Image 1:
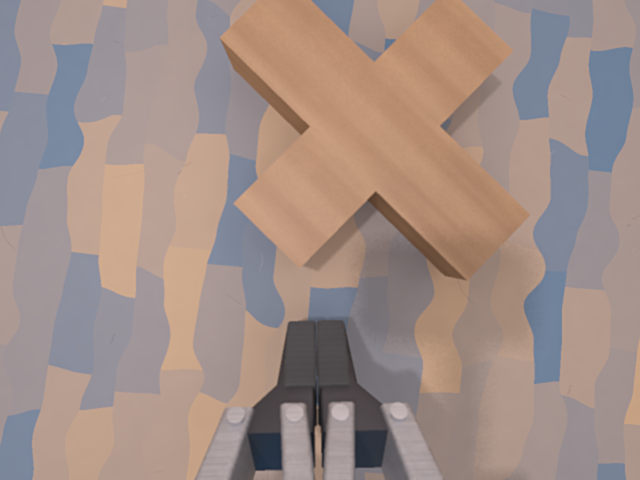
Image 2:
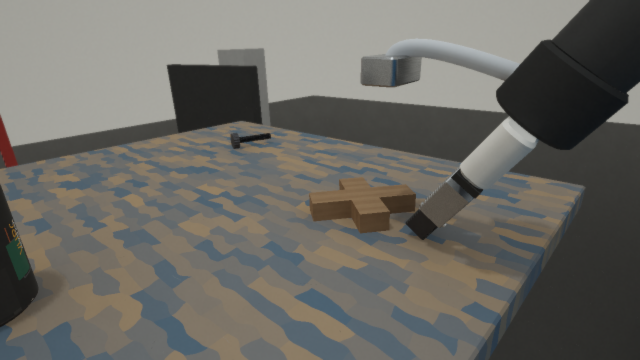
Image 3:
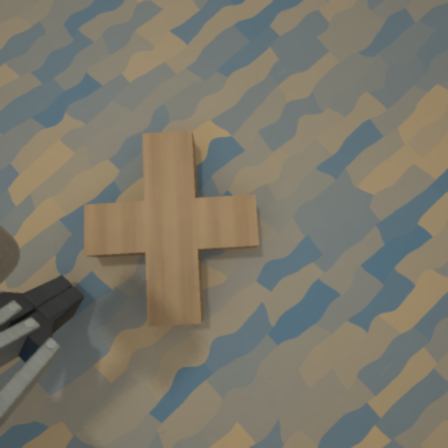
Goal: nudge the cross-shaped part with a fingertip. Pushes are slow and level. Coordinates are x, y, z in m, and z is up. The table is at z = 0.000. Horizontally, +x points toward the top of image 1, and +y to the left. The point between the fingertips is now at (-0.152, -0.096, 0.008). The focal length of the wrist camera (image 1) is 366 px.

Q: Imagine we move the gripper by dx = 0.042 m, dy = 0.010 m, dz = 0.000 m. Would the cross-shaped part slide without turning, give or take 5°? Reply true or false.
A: false
